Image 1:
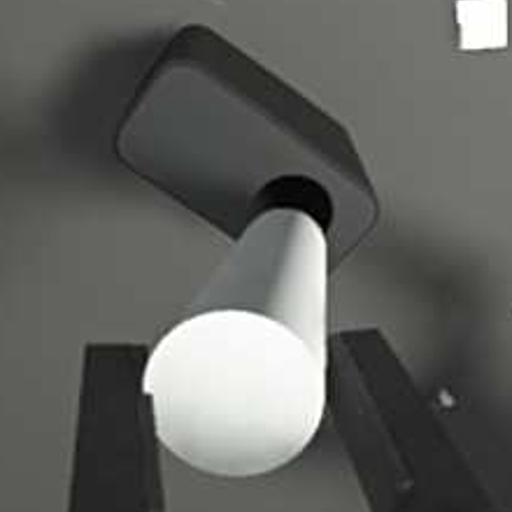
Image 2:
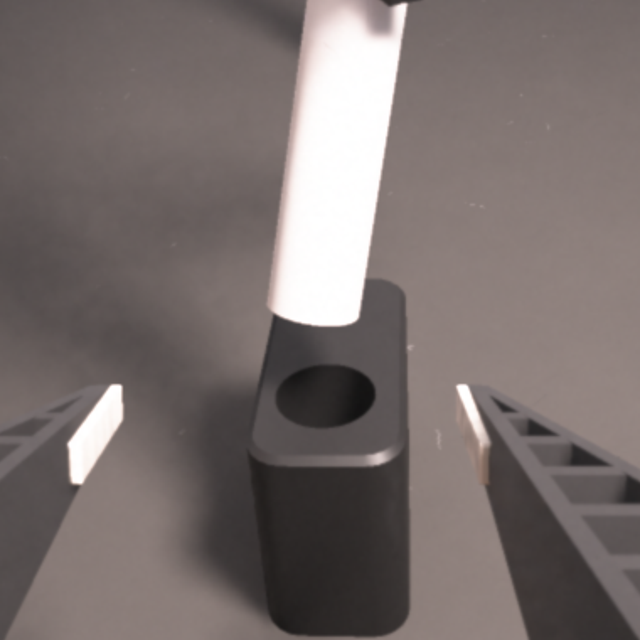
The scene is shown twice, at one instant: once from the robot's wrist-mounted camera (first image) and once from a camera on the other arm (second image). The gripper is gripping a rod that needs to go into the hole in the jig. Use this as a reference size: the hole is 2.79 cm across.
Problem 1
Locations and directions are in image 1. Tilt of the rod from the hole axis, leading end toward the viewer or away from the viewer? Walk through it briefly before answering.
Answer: Leading end at (283, 250)
50 mm back along its center line: (268, 294)
If it were straight, that would be at (292, 359)
The difference has a component of 59.6 px toward the viewer
At about 3.65 px/mm, that's 59.6 / 3.65 = 16.3 mm
Its tail end leans asin(16.3 / 50) = 19° that way, so its leading end points away from the viewer
=> away
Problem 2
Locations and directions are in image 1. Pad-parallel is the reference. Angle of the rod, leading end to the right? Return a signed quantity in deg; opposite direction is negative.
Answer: 19
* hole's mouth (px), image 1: (291, 213)
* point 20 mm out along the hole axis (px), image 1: (296, 243)
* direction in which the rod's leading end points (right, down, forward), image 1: [0.31, -0.06, 0.95]
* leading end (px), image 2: (312, 309)
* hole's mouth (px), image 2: (325, 394)
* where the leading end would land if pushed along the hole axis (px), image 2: (318, 386)
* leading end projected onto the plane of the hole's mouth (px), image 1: (278, 211)
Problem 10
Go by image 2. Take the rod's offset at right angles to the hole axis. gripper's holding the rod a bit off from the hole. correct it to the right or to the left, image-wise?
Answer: to the right
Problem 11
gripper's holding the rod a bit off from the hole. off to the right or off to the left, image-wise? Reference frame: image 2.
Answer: to the left
